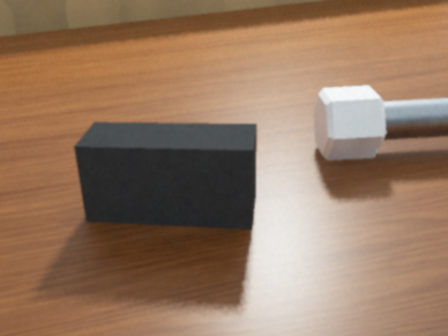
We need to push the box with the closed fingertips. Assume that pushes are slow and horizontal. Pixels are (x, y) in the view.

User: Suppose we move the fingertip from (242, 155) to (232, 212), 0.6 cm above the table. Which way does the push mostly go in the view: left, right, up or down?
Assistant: down

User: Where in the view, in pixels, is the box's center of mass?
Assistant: (169, 173)

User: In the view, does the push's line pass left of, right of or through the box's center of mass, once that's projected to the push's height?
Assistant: Right of it

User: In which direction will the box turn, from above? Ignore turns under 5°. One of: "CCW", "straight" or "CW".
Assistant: CW
